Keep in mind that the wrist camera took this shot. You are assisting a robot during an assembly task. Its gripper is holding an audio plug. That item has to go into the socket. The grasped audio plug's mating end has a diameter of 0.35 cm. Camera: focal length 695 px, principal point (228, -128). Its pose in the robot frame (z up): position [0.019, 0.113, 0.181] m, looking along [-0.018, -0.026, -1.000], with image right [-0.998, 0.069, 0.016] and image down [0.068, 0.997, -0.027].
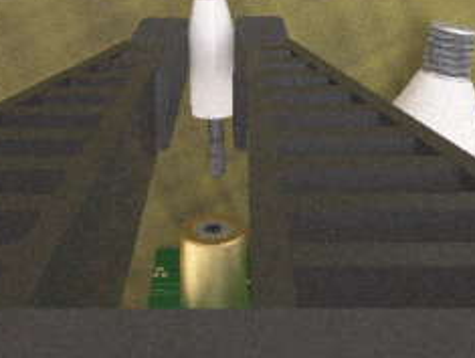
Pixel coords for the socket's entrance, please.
(212, 228)

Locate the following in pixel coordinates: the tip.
(218, 175)

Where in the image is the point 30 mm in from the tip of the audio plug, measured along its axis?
(211, 38)

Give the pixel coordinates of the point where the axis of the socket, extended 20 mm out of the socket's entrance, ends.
(211, 138)

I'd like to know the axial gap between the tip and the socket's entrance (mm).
12.5 mm

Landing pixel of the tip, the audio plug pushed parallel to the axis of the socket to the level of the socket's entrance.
(219, 232)

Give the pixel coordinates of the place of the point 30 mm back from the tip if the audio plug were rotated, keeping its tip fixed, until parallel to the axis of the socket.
(216, 38)

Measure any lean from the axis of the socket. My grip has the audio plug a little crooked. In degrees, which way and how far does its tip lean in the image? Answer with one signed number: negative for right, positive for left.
-2.1°

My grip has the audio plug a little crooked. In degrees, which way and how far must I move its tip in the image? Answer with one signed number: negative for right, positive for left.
2.1°

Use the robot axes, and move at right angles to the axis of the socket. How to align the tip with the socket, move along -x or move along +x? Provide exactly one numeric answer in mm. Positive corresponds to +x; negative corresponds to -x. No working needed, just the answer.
1.4

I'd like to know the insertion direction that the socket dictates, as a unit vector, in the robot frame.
[0.05, 1.00, 0.00]

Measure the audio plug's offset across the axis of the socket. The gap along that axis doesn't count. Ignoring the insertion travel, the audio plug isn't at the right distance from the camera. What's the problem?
It's too close to the camera.

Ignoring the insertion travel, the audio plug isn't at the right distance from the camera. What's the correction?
Move it farther from the camera.

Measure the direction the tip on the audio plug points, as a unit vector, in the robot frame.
[0.02, 1.00, 0.01]
